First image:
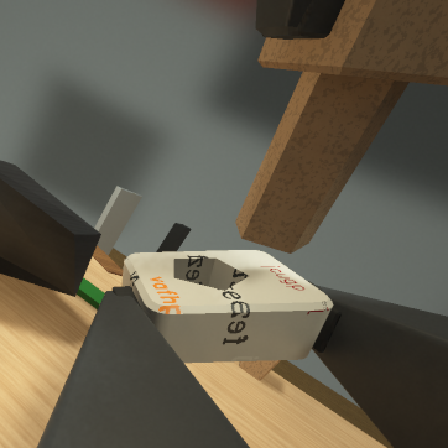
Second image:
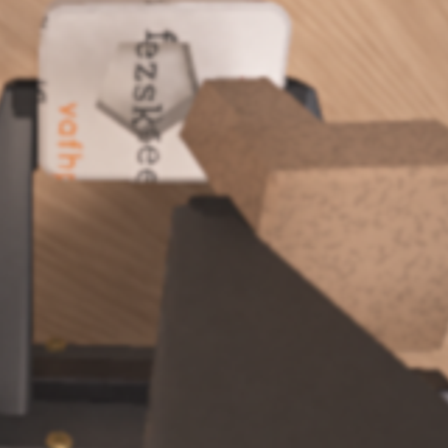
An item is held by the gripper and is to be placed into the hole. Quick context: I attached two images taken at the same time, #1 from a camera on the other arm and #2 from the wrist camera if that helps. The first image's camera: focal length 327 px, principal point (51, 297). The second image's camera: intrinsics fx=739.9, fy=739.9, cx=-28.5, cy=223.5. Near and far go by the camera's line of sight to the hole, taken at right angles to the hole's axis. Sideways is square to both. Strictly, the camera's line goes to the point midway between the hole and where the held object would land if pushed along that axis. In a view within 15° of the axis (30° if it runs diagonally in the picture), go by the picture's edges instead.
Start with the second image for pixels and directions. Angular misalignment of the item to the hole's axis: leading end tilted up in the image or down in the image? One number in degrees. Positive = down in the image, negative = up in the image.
-6
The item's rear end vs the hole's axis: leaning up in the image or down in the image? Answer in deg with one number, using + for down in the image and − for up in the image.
+6
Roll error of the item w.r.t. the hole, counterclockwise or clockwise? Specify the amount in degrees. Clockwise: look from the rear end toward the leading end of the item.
0 degrees
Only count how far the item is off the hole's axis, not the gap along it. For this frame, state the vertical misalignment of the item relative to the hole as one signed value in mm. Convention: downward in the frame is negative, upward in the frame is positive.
-2.3 mm
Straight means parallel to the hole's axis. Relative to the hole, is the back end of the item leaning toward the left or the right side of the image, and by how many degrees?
Toward the right side, 6 degrees
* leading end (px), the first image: (269, 235)
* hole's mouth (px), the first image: (206, 271)
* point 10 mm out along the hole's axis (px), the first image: (215, 235)
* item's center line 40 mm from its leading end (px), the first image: (382, 22)
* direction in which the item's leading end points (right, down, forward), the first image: [-0.08, 0.79, 0.61]
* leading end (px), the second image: (229, 118)
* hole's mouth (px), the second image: (150, 89)
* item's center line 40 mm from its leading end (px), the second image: (336, 239)
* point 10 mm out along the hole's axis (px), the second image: (158, 102)
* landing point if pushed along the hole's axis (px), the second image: (215, 103)
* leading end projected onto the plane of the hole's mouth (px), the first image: (256, 274)
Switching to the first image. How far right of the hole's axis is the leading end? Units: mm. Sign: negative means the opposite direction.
+11.4
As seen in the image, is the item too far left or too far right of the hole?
Too far right
